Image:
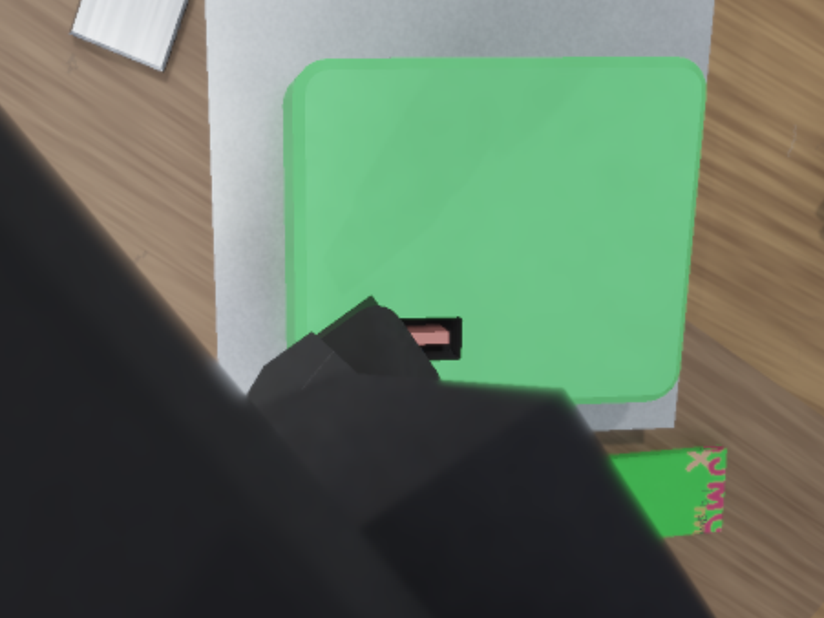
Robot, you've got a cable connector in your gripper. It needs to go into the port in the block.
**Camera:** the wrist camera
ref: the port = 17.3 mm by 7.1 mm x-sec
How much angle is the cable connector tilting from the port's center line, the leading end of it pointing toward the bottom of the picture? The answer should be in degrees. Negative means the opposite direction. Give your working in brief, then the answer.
Leading end at [337, 344]
10 mm back along its center line: [348, 369]
If it were straight, that would be at [346, 361]
The difference has a component of 8.8 px toward the bottom of the picture
At about 7.24 px/mm, that's 8.8 / 7.24 = 1.2 mm
Its back end leans asin(1.2 / 10) = 7° that way, so its leading end points toward the top of the picture
Answer: -7

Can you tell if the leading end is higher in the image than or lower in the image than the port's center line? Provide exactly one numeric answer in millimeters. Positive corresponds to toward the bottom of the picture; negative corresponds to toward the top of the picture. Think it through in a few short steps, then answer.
Leading end at [337, 344], port at [408, 340]
Gap along the axis ≈ 10.1 mm
Pushed straight in, it lands at [328, 329]
Its miss has a component of 12.1 px toward the top of the picture
Scale that way ≈ 6.16 px/mm
Offset = 12.1 / 6.16 = 2.0 mm
Answer: -2.0

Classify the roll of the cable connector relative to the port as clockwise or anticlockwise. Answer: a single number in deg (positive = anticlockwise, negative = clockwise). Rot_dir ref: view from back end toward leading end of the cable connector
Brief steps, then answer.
Across its leading end, its midline runs from [291, 376] to [383, 310]
Matched to the port, that would run from [280, 346] to [393, 341]
So it's rolled about 36° anticlockwise
Answer: 36

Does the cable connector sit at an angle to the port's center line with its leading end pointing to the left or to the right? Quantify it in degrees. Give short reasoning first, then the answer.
Leading end at [337, 344]
10 mm back along its center line: [348, 369]
If it were straight, that would be at [346, 361]
The difference has a component of 1.5 px to the right
At about 7.41 px/mm, that's 1.5 / 7.41 = 0.2 mm
Its back end leans asin(0.2 / 10) = 1° that way, so its leading end points to the left
Answer: Left, 1 degree

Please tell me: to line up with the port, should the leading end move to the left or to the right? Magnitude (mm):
Right, 12.9 mm
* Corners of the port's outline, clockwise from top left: [354, 319], [462, 316], [461, 359], [354, 363]
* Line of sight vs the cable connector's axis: 22 degrees
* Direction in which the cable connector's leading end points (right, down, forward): [-0.10, -0.34, 0.94]
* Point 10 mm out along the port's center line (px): [423, 355]
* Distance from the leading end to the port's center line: 13.0 mm
